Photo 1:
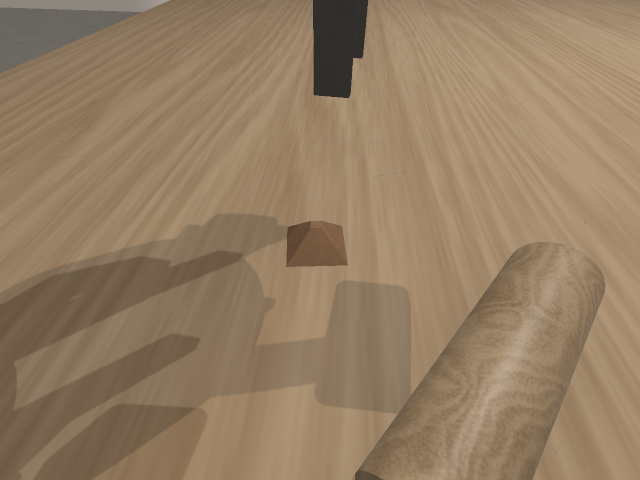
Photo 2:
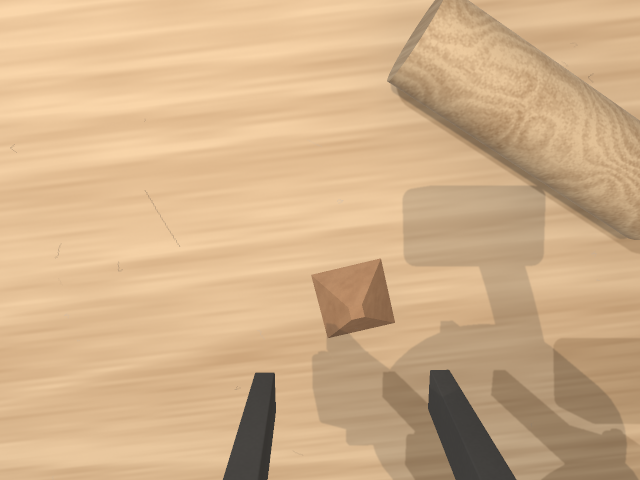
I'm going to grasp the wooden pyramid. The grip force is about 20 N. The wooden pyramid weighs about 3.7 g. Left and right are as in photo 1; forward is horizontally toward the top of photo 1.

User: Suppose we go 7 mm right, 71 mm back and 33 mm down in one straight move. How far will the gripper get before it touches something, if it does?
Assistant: All the way
